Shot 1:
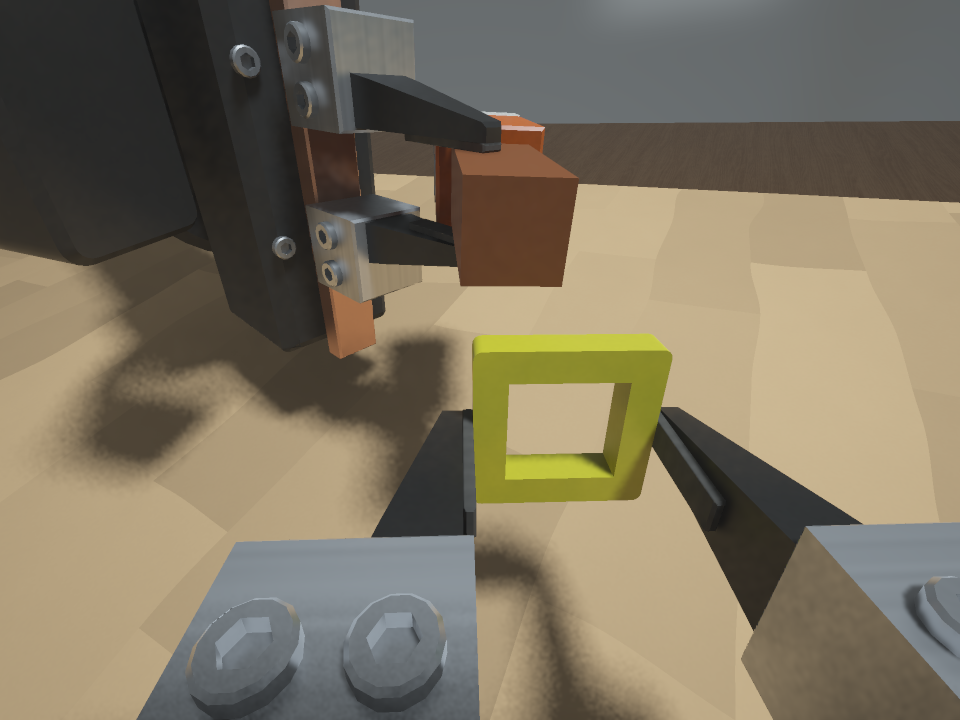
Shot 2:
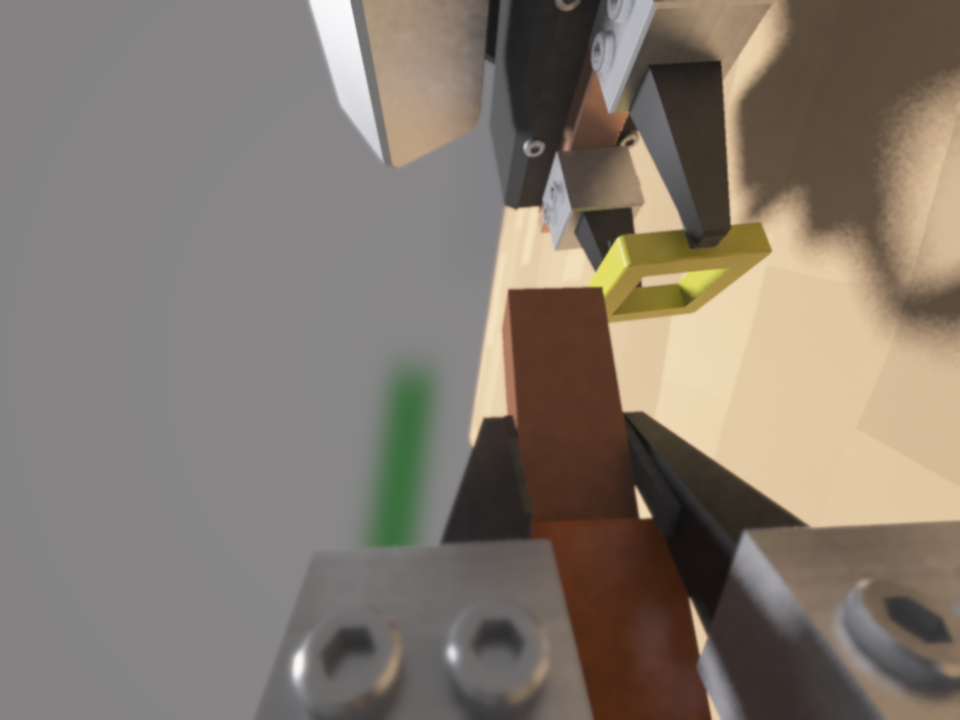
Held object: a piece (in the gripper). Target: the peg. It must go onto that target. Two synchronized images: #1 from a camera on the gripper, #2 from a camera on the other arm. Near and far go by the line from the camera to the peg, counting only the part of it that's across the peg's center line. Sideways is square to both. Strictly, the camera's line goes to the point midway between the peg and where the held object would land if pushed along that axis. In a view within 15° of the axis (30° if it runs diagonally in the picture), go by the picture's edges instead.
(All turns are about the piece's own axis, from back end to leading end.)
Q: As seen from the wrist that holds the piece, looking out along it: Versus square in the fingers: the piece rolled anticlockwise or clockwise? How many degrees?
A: 0°
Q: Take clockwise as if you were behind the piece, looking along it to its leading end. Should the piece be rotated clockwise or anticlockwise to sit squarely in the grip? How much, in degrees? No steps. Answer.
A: 0°
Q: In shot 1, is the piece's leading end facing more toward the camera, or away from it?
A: Away
